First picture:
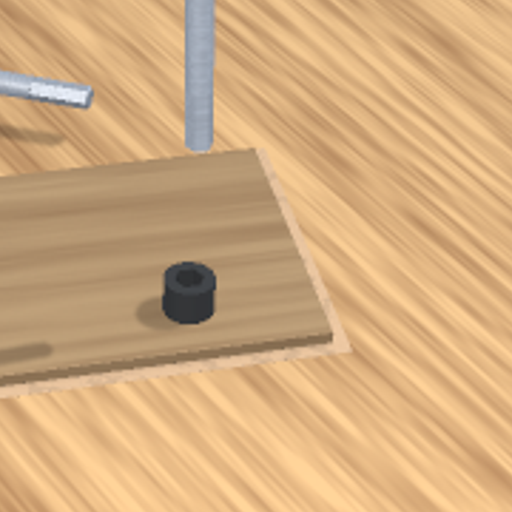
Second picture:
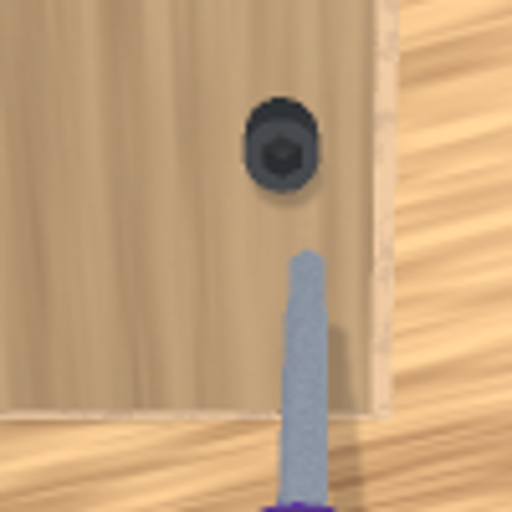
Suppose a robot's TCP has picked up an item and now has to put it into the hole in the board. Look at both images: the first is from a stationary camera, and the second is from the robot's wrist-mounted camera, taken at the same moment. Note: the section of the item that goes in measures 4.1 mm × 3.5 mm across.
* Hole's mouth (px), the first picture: [189, 278]
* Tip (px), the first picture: [199, 146]
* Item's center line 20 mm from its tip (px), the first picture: [199, 28]
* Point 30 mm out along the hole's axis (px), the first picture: [194, 116]
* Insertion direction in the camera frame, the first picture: [-0.07, 0.73, 0.68]
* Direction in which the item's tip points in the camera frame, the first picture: [-0.05, 0.74, 0.67]
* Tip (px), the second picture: [307, 267]
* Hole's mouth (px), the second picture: [281, 156]
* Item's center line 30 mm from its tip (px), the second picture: [303, 427]
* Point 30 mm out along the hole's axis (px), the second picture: [281, 285]
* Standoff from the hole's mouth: 26.5 mm
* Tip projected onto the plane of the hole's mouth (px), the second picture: [306, 155]
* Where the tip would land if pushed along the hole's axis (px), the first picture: [194, 288]
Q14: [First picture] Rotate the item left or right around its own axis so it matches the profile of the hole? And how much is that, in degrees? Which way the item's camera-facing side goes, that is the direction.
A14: Can't tell exactly from this view: probably between 16.0 degrees left and 15.0 degrees right. I'd look again from closer, or from another side.
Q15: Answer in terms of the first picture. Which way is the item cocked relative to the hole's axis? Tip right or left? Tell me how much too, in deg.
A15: Right, 1.2 degrees
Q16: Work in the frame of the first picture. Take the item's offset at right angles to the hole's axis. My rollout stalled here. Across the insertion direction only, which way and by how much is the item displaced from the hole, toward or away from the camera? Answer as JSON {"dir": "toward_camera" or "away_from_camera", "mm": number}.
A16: {"dir": "toward_camera", "mm": 2.5}
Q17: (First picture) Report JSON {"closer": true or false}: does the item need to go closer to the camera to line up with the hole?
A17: {"closer": false}
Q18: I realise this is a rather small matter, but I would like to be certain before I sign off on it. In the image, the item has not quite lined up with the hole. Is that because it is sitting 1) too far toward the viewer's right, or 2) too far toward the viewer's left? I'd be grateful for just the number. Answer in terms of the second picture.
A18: 1
